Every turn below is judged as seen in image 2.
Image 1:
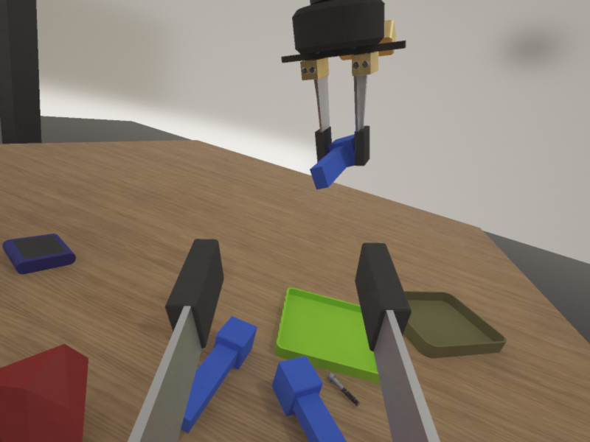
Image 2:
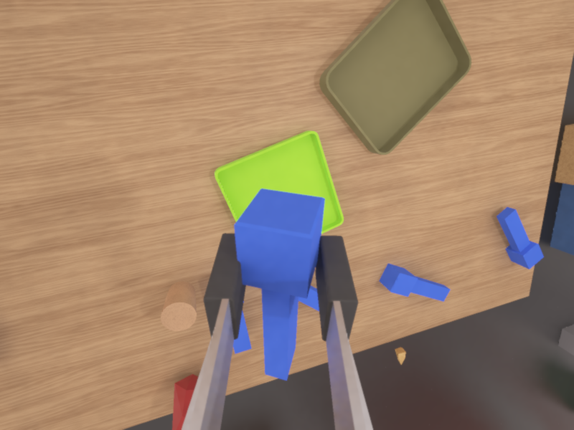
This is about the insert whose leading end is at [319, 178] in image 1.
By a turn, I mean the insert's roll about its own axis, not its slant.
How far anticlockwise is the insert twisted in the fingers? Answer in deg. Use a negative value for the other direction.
-15

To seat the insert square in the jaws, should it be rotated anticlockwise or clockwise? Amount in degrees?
15° anticlockwise
